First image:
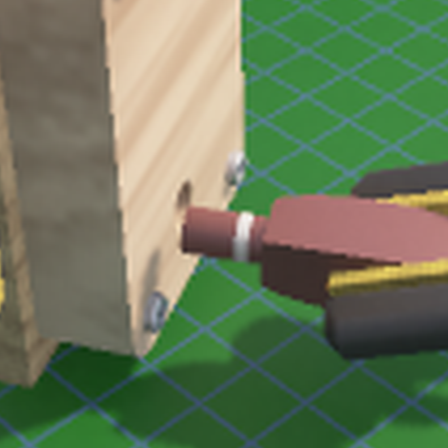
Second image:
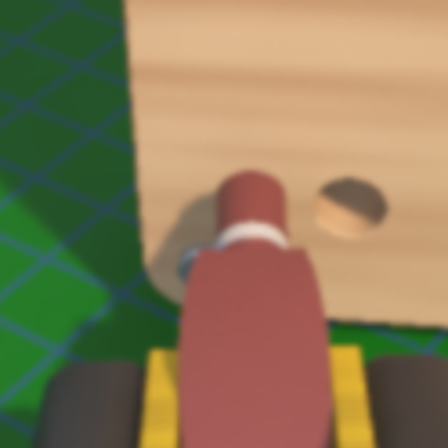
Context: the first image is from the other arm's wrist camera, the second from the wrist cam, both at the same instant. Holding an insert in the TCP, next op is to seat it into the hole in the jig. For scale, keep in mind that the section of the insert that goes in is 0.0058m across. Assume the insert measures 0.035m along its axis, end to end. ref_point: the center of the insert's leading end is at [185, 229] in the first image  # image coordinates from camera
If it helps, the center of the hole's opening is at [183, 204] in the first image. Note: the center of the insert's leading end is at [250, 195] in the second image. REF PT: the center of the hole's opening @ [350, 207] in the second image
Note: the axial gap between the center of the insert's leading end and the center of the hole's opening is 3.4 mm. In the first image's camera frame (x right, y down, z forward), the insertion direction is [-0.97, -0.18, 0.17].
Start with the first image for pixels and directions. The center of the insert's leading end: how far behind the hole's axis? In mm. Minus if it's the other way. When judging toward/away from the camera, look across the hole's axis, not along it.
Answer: -8.1
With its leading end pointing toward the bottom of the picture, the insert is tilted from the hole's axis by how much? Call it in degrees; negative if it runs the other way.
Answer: 2
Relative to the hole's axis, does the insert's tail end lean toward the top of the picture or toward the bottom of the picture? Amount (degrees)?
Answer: up, 2°
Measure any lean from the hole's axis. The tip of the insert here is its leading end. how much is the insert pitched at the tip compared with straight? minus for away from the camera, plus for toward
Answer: +8°
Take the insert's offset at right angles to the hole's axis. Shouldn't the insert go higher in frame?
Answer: Yes
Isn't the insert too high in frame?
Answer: No
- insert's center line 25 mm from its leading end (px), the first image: [393, 261]
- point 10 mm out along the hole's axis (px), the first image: [259, 219]
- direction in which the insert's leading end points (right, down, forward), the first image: [-0.99, -0.15, 0.03]
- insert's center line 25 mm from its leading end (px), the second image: [256, 433]
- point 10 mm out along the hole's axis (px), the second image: [341, 286]
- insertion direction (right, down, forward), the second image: [0.11, -0.65, 0.75]
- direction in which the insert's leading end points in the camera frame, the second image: [-0.02, -0.70, 0.71]
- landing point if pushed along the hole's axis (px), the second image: [255, 170]
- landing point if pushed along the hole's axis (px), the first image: [158, 223]
